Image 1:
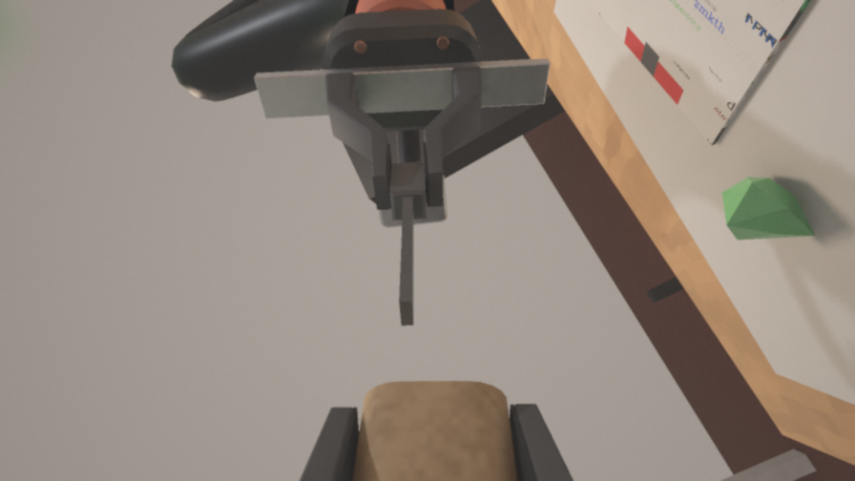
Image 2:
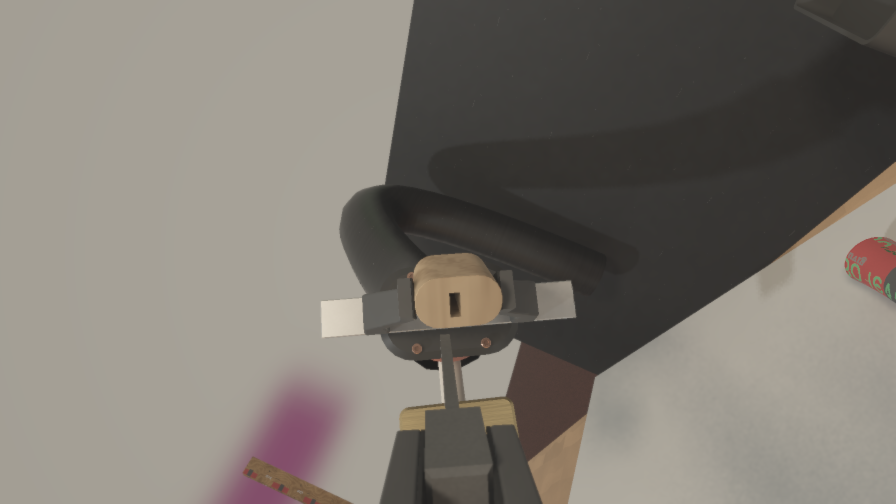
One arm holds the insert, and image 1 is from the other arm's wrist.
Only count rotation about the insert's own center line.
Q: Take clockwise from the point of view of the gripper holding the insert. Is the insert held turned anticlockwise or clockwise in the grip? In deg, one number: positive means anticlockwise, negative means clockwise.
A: 0.2
